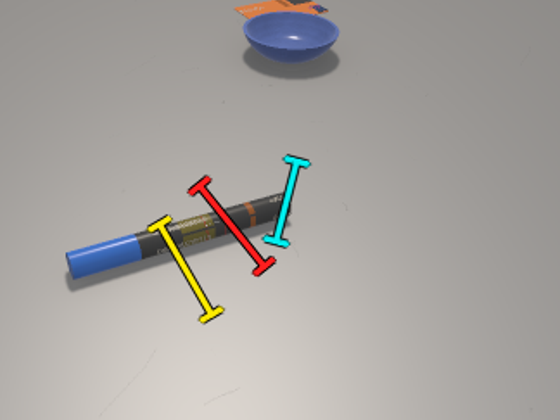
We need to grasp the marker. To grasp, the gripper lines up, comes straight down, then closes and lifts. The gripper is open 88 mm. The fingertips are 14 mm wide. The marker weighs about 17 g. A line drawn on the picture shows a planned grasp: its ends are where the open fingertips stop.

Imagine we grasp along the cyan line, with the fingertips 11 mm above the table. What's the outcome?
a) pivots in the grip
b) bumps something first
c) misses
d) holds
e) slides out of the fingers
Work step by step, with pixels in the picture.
Open fingertips: [276, 241] and [296, 161]
Way in: clear.
The fingers overlap it by 5 mm from their tips.
They meet a corner or a slope.
That's too steep for friction to hold.
Answer: e
